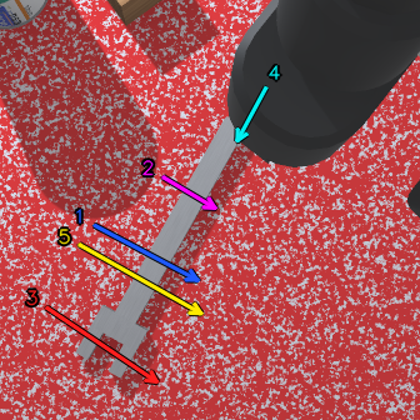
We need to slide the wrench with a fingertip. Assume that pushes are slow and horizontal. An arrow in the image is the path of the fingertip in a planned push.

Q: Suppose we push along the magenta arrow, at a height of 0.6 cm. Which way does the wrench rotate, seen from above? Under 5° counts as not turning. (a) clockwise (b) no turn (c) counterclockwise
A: a
